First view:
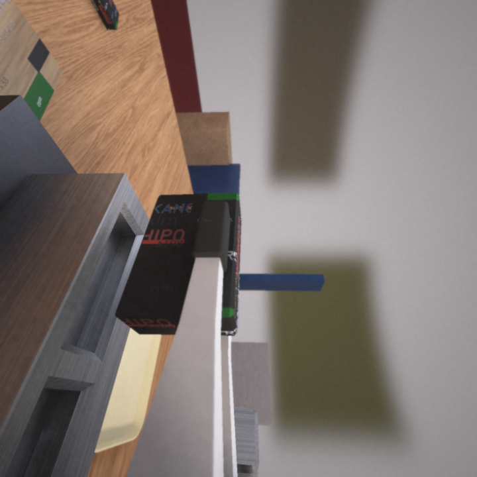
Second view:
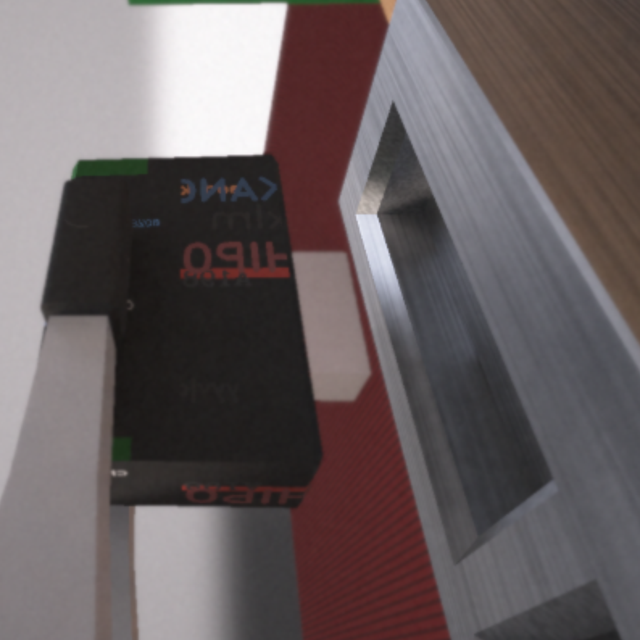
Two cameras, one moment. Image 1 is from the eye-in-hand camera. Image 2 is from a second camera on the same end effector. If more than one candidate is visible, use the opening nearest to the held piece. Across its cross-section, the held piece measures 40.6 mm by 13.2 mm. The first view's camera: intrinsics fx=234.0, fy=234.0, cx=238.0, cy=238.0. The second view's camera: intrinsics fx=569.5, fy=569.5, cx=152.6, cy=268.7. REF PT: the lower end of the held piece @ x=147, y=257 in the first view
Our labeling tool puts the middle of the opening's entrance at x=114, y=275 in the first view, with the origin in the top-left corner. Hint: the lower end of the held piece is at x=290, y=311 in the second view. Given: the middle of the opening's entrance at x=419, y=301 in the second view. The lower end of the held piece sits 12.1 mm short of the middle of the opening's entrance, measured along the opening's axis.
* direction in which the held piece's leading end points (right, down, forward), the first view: [-1.00, 0.02, 0.07]
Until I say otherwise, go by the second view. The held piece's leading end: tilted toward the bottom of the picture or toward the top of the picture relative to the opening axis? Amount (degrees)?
up, 1 degree
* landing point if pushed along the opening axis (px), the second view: x=395, y=312
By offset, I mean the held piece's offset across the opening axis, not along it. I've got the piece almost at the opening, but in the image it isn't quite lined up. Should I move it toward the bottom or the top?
top
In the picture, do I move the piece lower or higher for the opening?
Move it higher in the picture.
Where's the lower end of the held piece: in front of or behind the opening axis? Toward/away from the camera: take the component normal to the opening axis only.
behind
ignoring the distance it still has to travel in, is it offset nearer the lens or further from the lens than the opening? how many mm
further from the lens, 7 mm
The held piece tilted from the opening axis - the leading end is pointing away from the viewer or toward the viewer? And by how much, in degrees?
toward, 2 degrees
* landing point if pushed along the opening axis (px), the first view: x=108, y=257
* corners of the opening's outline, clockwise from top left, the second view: x=392, y=123, x=532, y=472, x=455, y=536, x=361, y=214
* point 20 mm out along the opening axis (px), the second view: x=227, y=298
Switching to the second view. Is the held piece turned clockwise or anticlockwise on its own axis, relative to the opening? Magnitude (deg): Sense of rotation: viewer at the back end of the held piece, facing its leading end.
clockwise, 3 degrees
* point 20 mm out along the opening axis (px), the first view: x=176, y=276
